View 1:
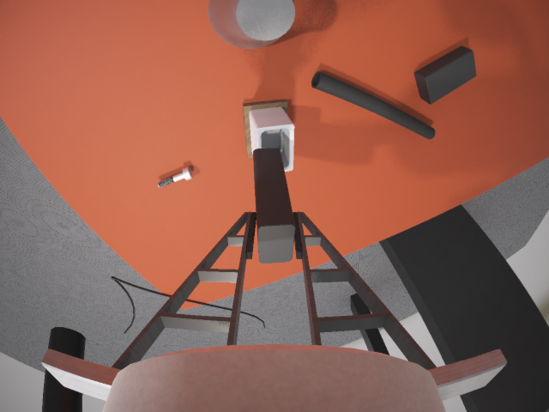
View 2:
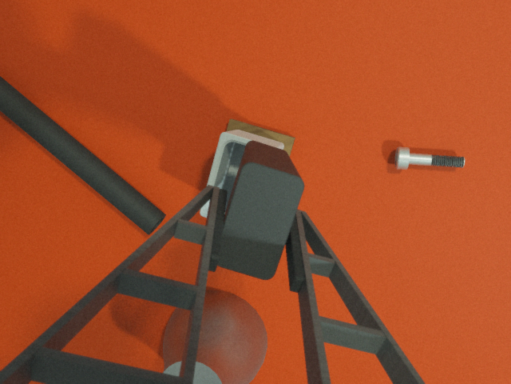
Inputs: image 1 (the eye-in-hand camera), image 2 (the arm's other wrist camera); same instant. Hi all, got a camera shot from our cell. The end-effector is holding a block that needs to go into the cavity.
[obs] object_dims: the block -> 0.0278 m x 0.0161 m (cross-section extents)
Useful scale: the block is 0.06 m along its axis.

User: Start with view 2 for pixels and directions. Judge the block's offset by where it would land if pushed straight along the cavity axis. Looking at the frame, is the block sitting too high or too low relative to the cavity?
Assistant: Too high
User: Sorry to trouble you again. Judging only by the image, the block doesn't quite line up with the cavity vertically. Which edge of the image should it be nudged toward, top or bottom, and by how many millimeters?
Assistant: Bottom, 2.1 mm
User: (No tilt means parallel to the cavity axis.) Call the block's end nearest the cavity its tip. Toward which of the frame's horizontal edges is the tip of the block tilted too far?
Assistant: Toward the top edge
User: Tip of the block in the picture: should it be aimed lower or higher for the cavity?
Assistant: lower
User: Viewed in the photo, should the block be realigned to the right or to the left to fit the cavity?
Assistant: Left
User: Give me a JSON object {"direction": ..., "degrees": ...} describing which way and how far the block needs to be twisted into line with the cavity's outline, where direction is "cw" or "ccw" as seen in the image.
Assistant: {"direction": "ccw", "degrees": 2}
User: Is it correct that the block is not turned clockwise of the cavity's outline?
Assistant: No
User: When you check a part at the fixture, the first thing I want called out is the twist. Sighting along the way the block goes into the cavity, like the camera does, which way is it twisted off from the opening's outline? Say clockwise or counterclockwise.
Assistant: clockwise
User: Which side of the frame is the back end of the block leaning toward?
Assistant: Right
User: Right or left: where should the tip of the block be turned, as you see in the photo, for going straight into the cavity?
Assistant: right
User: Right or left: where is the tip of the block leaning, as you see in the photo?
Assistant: left
